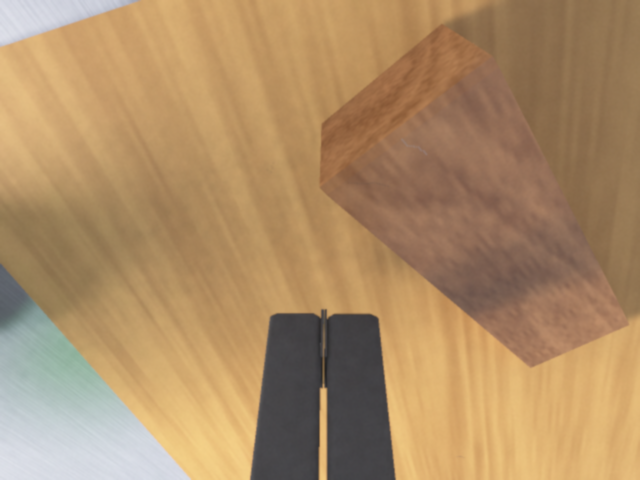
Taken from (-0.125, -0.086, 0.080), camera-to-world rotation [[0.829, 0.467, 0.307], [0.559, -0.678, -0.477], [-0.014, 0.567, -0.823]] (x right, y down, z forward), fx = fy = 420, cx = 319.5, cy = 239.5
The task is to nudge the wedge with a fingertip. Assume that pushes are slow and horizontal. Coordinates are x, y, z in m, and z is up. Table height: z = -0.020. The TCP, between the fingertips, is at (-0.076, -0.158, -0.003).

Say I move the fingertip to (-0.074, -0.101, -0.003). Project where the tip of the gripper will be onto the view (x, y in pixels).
(478, 175)

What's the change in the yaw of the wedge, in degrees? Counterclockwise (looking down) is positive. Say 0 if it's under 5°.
-30
